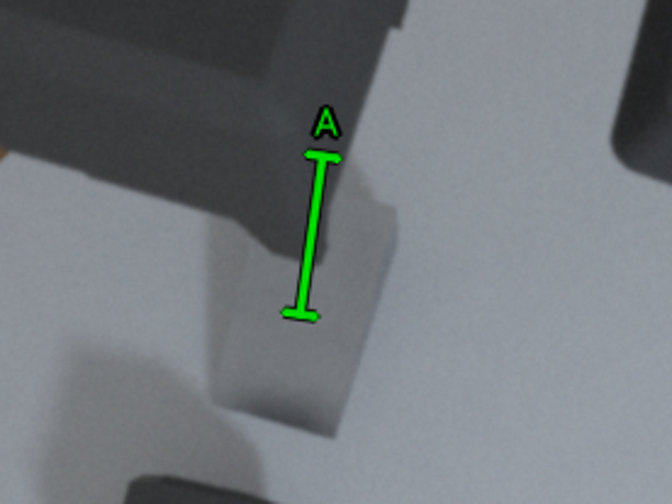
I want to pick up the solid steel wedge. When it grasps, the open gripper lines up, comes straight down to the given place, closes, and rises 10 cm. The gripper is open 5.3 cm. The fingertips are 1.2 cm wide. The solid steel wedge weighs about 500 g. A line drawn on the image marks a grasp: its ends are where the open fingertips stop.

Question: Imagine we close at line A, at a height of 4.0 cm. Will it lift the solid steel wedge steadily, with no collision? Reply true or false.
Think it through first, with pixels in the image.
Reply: Open fingertips: [300, 314] and [322, 156]
Way in: clear.
Between the pads: nothing. They close 0.3 cm short of it.
Answer: false
